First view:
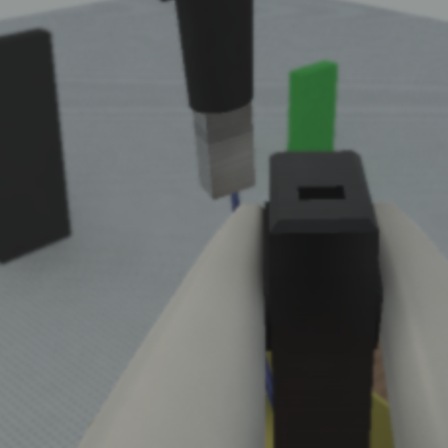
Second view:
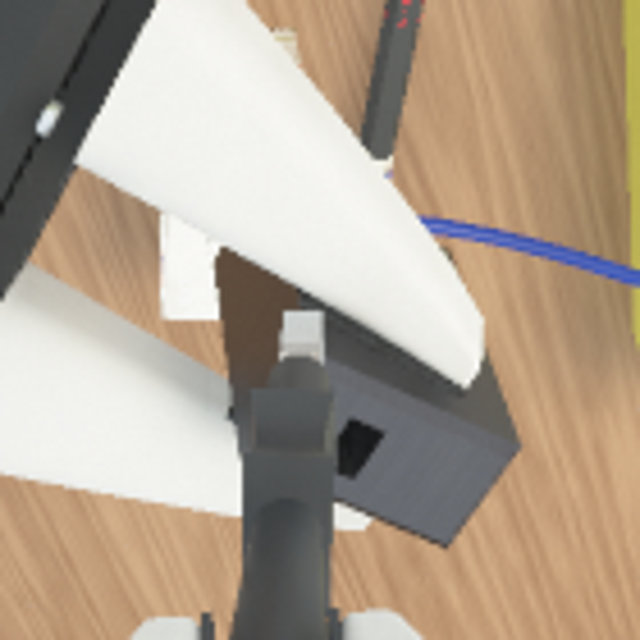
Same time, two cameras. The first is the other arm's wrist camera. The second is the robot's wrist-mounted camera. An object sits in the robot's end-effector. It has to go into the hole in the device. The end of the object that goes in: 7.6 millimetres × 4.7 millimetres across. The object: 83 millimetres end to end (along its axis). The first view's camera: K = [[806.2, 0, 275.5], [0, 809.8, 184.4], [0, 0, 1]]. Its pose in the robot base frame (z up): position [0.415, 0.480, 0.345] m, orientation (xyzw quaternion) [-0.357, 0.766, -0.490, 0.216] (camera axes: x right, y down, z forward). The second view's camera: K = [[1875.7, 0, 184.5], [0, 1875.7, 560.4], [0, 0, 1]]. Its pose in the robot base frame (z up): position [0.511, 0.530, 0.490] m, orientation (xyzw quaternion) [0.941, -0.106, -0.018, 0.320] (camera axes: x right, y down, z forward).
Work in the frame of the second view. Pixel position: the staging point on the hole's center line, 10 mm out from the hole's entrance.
(361, 489)

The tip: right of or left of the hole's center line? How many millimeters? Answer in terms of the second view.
3.1 mm left

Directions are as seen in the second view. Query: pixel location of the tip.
(303, 338)

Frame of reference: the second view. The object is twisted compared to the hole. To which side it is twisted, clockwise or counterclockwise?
Counterclockwise

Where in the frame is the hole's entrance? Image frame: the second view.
(352, 449)

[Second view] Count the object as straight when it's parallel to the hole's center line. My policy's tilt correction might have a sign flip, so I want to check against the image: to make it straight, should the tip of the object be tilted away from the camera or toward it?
The tip should be tilted toward the camera.

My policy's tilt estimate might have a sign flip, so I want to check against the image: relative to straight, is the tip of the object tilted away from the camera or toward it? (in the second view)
The tip is tilted away from the camera.

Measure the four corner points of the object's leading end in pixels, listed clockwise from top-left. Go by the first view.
(199, 186), (241, 172), (255, 186), (212, 201)

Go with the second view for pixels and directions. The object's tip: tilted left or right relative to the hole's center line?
right

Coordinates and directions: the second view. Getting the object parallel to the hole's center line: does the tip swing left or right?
left

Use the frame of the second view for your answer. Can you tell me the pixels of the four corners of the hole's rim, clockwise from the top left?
(350, 416), (386, 432), (354, 480), (318, 465)

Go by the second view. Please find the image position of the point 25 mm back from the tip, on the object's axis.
(295, 429)

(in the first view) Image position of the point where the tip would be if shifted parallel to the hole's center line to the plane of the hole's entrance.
(230, 242)

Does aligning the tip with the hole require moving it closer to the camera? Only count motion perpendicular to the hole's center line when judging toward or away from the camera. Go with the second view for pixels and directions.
no

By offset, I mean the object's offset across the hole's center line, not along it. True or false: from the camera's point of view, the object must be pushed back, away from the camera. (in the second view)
True

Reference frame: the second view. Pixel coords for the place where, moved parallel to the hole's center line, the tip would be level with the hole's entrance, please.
(295, 299)

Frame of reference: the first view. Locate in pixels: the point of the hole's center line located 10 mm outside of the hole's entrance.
(321, 142)

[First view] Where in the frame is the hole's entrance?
(321, 192)

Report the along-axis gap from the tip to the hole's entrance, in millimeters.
10.3

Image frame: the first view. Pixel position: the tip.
(227, 186)

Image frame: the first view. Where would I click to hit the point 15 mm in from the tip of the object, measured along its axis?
(221, 103)

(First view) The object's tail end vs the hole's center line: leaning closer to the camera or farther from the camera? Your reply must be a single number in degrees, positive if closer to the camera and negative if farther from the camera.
9

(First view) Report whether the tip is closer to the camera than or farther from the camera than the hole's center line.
closer

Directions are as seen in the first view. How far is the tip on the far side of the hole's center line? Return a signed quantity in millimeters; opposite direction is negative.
-18.2
